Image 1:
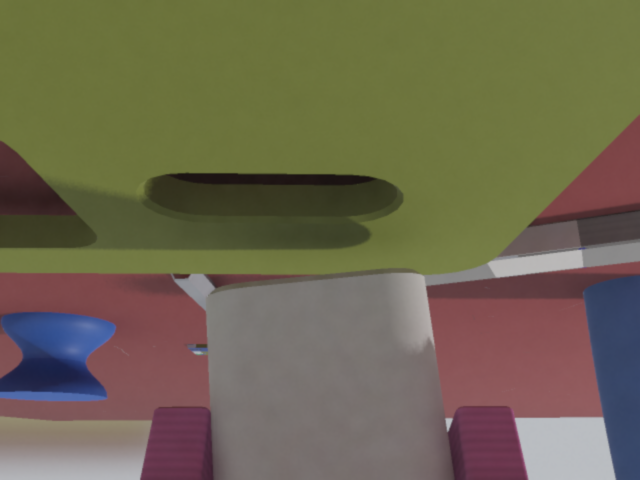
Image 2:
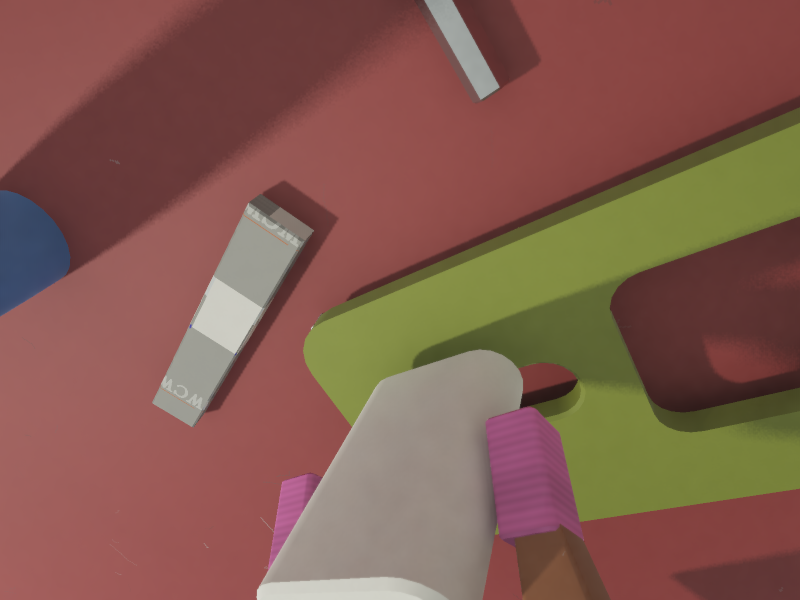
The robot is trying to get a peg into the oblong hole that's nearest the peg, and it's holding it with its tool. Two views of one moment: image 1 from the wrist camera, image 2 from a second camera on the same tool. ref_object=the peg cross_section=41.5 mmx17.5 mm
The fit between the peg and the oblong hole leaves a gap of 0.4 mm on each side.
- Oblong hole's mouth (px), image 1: (271, 200)
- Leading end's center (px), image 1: (314, 283)
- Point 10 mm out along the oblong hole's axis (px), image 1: (269, 257)
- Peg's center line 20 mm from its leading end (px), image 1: (325, 391)
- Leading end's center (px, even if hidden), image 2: (444, 389)
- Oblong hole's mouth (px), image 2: (502, 404)
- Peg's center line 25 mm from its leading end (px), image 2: (415, 462)
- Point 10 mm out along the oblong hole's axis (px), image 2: (501, 430)
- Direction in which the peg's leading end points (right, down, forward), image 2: [0.33, -0.48, 0.81]
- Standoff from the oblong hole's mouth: 9.5 mm
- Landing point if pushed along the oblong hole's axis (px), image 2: (449, 365)
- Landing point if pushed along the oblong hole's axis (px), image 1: (314, 236)

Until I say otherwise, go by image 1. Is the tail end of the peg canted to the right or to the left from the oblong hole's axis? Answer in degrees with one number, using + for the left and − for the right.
-6

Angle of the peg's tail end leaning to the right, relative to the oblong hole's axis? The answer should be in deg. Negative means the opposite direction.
6

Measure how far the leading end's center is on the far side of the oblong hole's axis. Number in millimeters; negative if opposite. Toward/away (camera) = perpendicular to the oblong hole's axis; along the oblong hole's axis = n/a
17.0

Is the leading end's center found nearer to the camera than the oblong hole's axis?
No

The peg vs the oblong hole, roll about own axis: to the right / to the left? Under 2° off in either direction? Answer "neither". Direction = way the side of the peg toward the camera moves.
Left

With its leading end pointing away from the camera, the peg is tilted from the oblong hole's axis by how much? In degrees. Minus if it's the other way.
-4

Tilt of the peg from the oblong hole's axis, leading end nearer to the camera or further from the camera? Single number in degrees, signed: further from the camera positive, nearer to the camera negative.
-4

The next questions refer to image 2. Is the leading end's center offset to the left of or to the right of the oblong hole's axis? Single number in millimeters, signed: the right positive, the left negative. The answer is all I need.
-15.3

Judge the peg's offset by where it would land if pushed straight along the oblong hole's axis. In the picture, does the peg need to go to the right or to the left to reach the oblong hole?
It needs to go to the right.
